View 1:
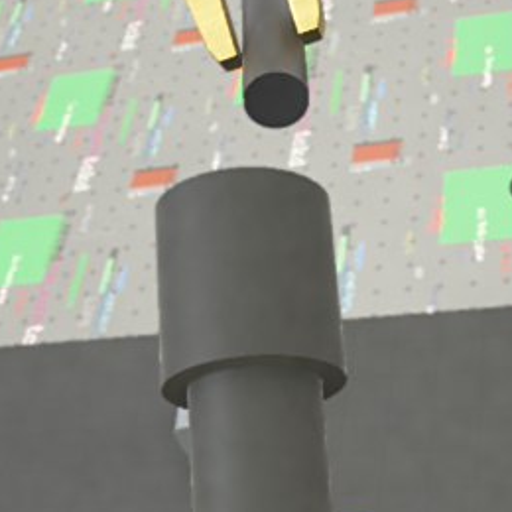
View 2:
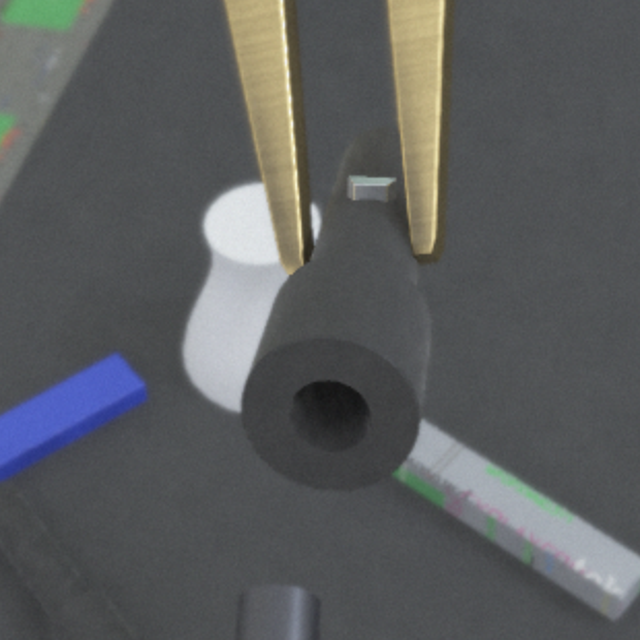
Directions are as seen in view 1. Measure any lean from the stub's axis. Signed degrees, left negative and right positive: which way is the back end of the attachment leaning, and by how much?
+2°
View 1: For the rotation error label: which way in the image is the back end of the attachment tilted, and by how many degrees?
Right, 2°
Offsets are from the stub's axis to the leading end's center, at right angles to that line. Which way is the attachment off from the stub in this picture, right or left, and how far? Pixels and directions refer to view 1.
Left, 4 mm
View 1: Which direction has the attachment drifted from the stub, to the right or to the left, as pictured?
It has drifted to the left.
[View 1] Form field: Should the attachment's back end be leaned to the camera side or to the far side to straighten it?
The back end should be leaned 27° to the camera side.
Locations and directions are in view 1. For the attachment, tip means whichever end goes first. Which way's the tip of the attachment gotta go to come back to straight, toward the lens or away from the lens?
Away
